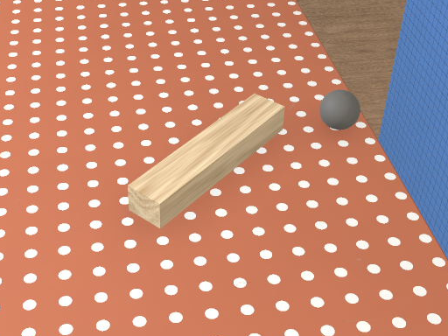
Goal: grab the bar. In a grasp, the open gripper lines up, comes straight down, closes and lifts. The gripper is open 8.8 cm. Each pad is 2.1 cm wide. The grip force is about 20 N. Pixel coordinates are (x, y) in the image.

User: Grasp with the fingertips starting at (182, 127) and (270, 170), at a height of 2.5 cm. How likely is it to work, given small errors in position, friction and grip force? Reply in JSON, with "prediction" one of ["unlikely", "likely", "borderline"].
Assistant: {"prediction": "borderline"}
